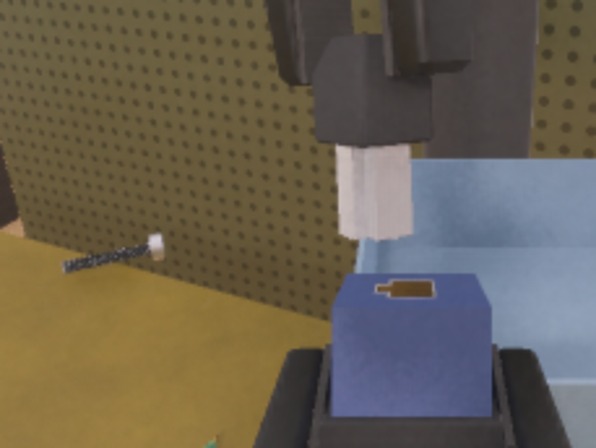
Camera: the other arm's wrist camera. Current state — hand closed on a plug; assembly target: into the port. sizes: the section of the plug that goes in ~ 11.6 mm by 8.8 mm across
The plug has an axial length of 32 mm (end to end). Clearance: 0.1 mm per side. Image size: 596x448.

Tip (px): (376, 232)
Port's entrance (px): (411, 288)
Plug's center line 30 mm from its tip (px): (369, 49)
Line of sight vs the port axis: 77 degrees
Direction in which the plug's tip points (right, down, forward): [0.03, 1.00, 0.06]
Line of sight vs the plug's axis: 77 degrees
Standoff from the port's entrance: 9.4 mm
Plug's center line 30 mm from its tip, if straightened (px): (376, 51)
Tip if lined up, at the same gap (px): (411, 231)
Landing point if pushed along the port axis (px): (376, 289)
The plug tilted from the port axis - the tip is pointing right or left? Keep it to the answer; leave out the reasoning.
Right
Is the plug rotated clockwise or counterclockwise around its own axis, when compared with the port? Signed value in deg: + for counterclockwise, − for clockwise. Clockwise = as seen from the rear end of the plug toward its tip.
+35
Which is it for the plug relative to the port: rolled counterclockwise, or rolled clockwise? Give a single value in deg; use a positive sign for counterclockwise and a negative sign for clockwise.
+35
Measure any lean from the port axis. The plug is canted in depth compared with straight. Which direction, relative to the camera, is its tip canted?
Away from the camera
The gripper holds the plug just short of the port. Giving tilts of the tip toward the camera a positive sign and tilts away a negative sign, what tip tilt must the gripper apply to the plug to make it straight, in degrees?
+5°
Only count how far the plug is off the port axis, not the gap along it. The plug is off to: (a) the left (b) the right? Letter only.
a
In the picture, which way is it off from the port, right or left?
left
